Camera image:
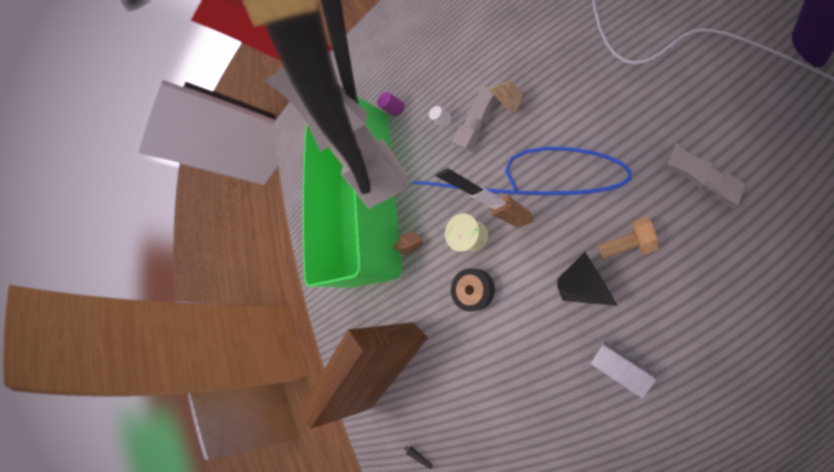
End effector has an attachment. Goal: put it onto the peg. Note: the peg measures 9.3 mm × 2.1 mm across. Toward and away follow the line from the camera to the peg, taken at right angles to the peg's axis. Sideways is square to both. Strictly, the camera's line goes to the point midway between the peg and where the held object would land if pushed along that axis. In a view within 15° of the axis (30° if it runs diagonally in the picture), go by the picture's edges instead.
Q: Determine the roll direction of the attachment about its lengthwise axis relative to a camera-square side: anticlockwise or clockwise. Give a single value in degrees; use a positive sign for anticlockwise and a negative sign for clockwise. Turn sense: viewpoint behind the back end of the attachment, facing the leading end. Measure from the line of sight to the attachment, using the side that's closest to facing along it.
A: -19
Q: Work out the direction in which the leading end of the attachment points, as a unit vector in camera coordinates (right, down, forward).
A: [0.48, 0.64, 0.60]
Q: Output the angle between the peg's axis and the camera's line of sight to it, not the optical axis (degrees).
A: 37
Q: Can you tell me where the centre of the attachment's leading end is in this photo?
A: (388, 191)
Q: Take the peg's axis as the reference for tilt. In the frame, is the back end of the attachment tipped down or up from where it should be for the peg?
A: up
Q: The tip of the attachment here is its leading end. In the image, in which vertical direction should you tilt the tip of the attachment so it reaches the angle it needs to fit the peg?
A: Up
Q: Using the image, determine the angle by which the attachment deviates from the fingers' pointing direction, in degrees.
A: 40
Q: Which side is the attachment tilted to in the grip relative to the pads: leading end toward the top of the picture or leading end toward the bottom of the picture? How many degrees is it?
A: 31 degrees down
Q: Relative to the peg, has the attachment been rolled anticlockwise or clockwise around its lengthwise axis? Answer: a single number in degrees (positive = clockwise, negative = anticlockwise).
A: -10
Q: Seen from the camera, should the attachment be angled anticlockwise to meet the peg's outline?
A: No
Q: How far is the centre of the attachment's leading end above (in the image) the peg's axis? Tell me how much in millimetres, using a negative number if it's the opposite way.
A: -19.8
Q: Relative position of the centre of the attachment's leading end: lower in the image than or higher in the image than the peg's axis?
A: lower
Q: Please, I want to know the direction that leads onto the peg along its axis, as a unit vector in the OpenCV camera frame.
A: [0.59, 0.13, 0.79]
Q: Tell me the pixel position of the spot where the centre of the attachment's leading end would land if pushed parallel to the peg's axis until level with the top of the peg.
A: (430, 206)
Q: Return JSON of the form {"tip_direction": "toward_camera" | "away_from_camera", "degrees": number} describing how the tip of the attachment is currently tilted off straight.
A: {"tip_direction": "toward_camera", "degrees": 16}
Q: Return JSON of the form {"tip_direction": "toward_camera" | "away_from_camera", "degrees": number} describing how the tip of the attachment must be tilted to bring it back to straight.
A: {"tip_direction": "away_from_camera", "degrees": 16}
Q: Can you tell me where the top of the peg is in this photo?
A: (442, 172)
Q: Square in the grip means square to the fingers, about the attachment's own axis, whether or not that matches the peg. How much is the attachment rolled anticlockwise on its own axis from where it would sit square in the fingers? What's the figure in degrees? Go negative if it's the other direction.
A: 10
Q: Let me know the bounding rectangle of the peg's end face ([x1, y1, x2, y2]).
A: [434, 167, 449, 177]
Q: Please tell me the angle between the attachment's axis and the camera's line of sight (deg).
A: 63
